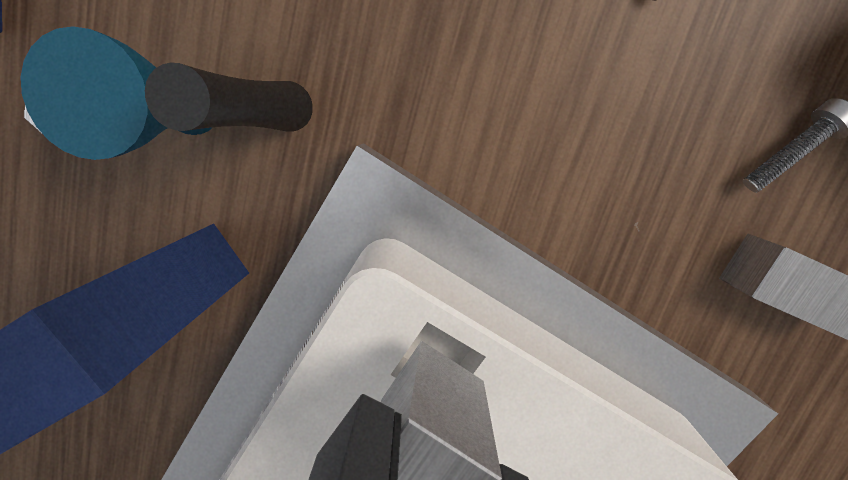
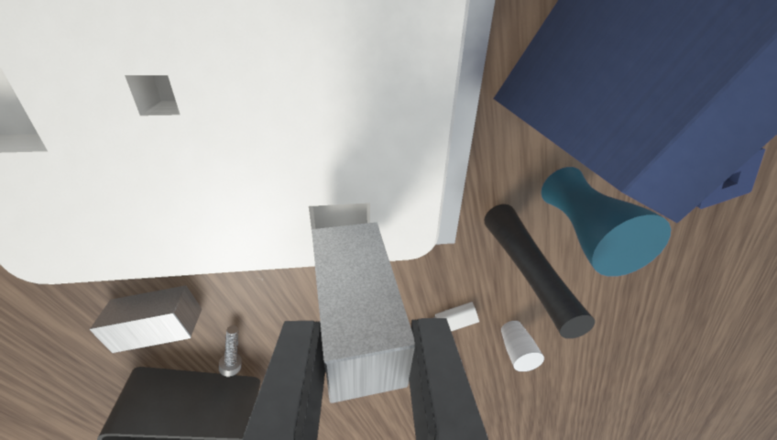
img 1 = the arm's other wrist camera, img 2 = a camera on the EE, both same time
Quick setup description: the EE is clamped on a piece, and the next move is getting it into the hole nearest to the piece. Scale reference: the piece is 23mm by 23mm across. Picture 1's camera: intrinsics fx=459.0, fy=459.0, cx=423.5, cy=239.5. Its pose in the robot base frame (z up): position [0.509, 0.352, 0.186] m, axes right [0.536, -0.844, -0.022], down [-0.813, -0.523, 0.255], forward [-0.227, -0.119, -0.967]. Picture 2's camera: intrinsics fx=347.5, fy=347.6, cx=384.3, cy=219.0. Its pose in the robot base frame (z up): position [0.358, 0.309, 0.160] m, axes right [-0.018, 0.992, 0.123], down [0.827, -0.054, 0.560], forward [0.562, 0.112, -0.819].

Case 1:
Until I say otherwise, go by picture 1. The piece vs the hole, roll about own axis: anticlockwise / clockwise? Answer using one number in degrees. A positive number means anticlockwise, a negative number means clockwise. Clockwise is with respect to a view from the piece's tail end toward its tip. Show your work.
Across its tip, its midline runs from (402, 370) to (461, 408)
Matched to the hole, that would run from (402, 370) to (461, 408)
So it's rolled about 0°
Answer: 0
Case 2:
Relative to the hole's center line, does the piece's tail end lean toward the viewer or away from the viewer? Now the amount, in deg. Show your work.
If it were straight, the piece would be seen about 33° from end-on
It's seen about 25° from end-on
Its tail end leans 33 - 25 = 8° toward the viewer, so its tip points away from the viewer
Answer: toward, 8°
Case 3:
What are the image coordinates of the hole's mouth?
(437, 365)
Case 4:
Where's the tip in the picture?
(432, 389)
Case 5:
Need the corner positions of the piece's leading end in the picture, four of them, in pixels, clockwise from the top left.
(422, 342), (481, 380), (442, 435), (384, 397)
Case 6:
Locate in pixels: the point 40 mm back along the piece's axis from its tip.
(426, 466)
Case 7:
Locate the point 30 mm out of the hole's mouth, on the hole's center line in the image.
(438, 421)
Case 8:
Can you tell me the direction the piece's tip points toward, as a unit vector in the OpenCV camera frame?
[0.05, -0.11, 0.99]
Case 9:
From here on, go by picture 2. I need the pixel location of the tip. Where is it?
(345, 248)
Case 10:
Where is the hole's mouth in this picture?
(341, 229)
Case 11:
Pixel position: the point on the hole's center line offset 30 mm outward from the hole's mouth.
(342, 281)
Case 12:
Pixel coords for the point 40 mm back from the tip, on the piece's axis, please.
(364, 345)
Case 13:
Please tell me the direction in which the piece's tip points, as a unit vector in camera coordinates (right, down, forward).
[-0.22, -0.64, 0.74]
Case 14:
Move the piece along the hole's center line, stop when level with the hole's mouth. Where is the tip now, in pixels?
(344, 226)
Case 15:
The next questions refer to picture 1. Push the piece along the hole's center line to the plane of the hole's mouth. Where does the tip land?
(432, 366)
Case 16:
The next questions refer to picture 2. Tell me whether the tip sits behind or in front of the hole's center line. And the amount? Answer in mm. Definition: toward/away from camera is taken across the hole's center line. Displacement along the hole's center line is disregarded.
in front, 1.2 mm
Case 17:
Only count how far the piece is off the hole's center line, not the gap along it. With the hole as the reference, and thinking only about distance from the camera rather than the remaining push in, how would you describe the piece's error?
Closer to the camera than the target
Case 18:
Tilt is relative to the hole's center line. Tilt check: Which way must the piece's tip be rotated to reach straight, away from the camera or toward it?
The tip must be rotated 6° away from the camera.
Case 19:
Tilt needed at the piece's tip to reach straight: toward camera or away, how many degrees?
Away, 6°
